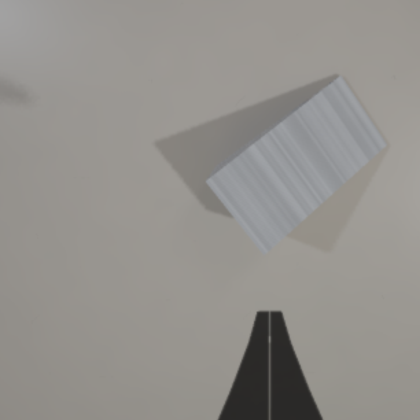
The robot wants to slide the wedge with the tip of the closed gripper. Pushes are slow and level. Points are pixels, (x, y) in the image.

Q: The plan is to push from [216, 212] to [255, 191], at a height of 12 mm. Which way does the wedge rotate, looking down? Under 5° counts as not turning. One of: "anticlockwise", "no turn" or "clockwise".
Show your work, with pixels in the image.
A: In the image, it goes mostly right.
The center of mass is at [284, 172].
The push's line passes through the center of mass.
Pushing right, through the center of mass, slides it with almost no turn.
Answer: no turn
